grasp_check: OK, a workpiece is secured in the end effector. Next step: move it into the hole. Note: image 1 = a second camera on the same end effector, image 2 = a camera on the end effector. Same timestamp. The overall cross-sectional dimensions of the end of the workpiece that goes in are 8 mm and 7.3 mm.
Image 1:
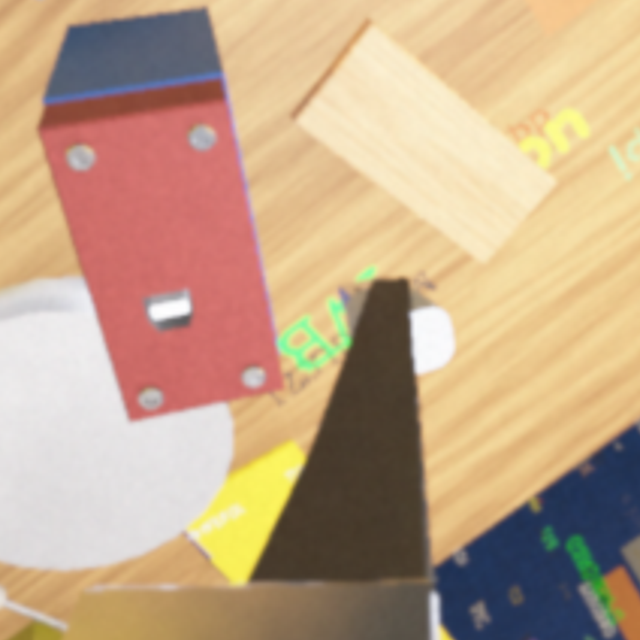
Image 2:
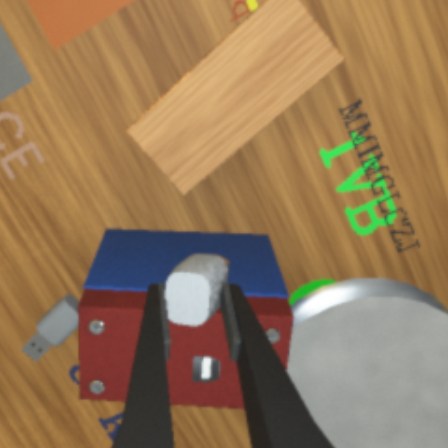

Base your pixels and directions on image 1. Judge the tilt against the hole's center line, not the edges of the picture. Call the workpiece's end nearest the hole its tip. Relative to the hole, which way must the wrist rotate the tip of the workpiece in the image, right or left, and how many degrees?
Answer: Right, 8 degrees
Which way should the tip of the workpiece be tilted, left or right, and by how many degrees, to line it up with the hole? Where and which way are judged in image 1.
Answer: Right, 8 degrees
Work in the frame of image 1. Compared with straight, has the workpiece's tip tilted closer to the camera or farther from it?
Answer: Farther from the camera.
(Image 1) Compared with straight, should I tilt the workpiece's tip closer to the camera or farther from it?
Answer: Closer to the camera.
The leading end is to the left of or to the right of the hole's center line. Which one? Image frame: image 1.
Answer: right
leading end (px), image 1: (361, 299)
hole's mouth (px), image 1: (170, 311)
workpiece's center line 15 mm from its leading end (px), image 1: (387, 319)
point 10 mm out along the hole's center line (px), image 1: (171, 339)
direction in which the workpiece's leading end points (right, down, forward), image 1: [-0.36, -0.23, 0.90]
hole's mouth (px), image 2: (206, 369)
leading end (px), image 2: (214, 270)
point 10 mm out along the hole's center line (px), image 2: (207, 387)
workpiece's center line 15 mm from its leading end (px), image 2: (201, 283)
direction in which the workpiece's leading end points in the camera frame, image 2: [0.34, -0.27, 0.90]
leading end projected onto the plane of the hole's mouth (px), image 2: (213, 257)
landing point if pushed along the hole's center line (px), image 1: (351, 274)
